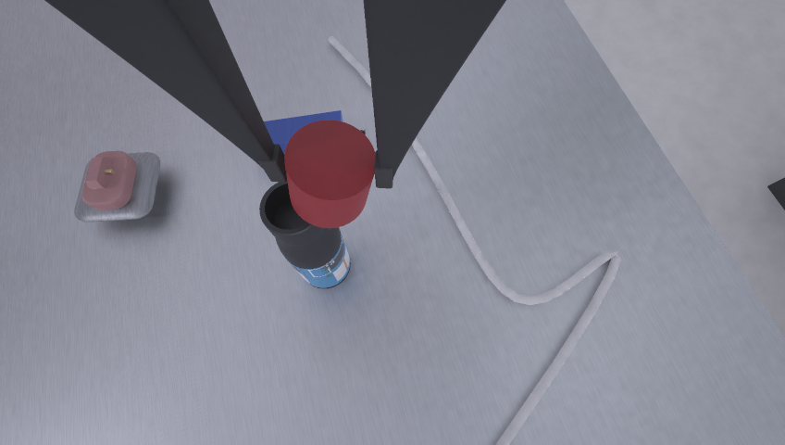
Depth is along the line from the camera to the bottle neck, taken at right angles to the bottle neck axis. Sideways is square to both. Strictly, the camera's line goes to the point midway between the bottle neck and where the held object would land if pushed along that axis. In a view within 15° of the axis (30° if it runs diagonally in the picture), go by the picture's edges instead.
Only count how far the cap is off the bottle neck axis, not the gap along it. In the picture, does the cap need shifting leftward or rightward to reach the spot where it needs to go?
It needs shifting leftward.
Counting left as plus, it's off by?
-18 mm
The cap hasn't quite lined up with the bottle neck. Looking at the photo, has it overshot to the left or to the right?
It has overshot to the right.
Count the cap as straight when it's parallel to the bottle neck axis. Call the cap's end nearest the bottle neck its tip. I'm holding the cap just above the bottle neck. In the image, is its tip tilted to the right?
No
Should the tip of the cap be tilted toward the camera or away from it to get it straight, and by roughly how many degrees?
Toward the camera, 6°
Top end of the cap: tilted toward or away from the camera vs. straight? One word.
toward
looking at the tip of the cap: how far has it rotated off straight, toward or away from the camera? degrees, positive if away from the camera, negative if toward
+6°
